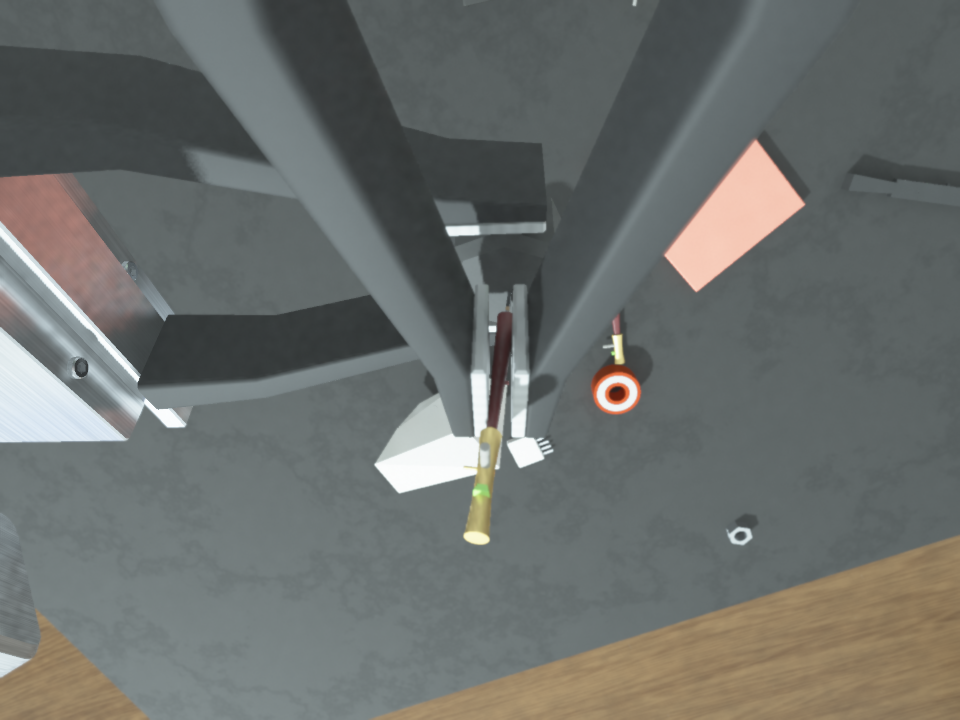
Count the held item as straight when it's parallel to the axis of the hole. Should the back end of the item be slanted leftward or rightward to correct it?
It should be slanted rightward.
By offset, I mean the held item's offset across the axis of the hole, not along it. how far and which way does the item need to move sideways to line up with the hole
1.0 mm right
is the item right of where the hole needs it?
no
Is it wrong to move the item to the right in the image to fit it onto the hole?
No
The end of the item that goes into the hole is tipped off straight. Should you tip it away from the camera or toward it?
away
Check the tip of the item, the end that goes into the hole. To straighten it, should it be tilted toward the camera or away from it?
Away from it
